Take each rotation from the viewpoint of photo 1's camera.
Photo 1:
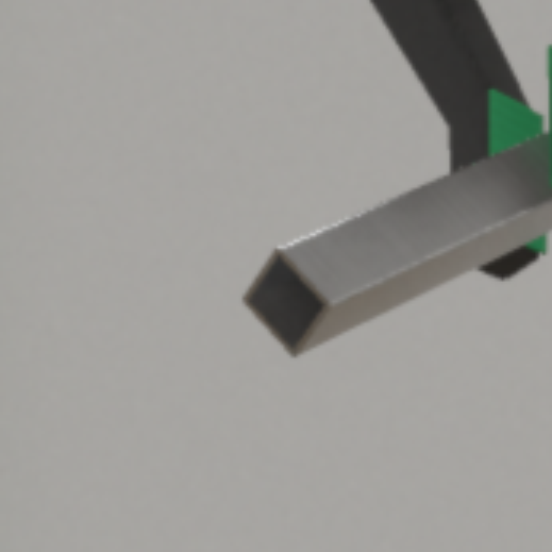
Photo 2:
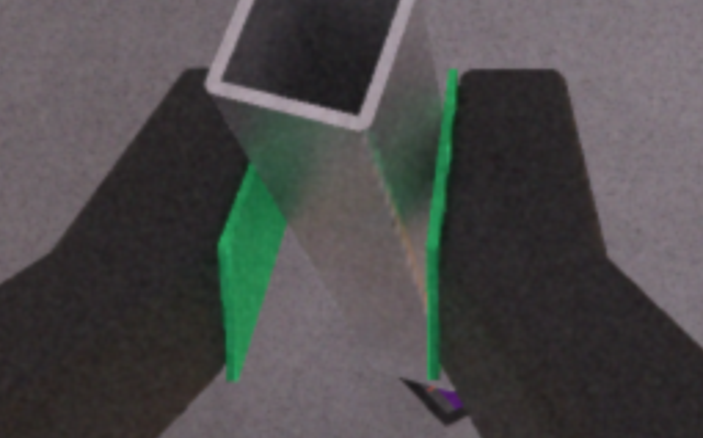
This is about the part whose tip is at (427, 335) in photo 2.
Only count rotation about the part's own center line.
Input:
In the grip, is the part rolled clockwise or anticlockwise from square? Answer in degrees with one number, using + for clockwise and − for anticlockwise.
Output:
-15

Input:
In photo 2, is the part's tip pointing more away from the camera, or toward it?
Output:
Away

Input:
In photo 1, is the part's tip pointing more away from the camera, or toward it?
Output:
Toward
